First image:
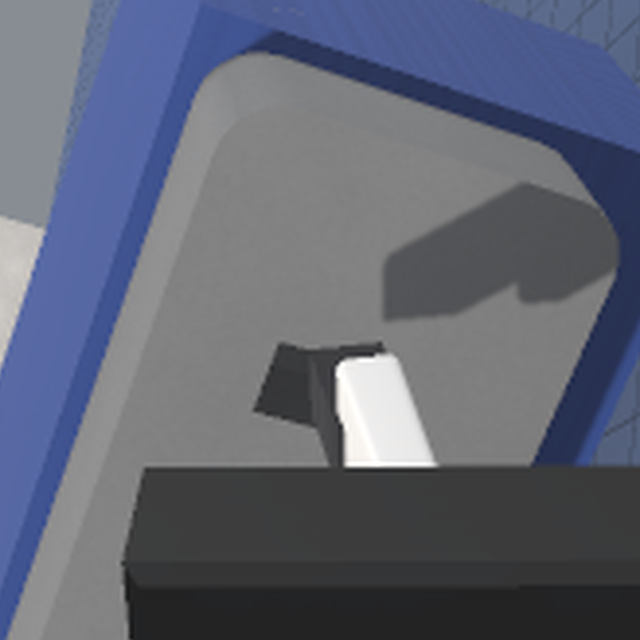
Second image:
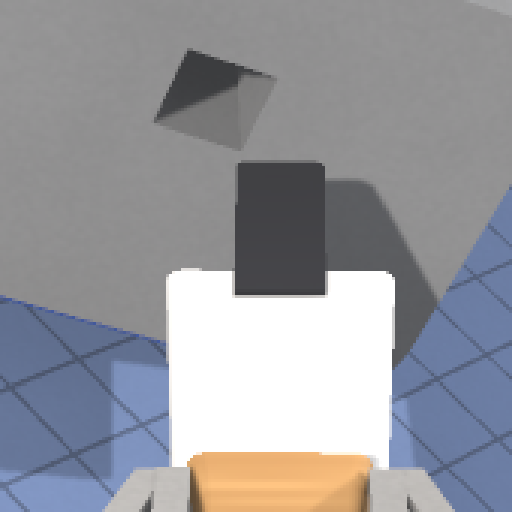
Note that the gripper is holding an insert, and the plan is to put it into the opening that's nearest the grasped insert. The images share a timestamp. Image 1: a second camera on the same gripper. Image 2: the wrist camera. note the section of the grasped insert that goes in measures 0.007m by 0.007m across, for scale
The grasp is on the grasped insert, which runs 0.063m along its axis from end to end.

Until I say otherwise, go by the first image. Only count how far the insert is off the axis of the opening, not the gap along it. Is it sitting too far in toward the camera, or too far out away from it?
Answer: Too far in toward the camera
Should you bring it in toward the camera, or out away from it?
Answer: Out away from it
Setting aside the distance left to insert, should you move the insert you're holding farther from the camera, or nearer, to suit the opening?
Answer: Farther
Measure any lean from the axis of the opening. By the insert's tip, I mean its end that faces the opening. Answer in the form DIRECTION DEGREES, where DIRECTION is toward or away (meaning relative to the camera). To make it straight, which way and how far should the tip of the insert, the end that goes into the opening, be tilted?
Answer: away 3
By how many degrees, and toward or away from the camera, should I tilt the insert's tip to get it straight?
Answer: 3 degrees, away from the camera.
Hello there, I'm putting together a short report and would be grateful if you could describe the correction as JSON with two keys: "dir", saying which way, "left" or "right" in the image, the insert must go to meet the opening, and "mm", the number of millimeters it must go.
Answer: {"dir": "left", "mm": 4}
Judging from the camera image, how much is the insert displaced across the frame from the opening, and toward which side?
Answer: 4 mm toward the right
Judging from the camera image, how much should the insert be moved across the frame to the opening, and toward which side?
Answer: 4 mm toward the left
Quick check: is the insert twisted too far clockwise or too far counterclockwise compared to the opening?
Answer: counterclockwise
